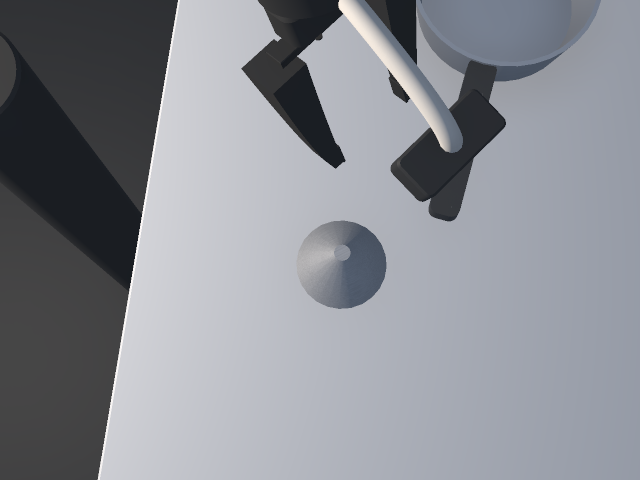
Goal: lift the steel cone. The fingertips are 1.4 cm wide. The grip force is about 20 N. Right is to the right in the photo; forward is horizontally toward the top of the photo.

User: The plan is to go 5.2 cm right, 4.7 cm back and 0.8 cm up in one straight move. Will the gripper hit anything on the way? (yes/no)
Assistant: no
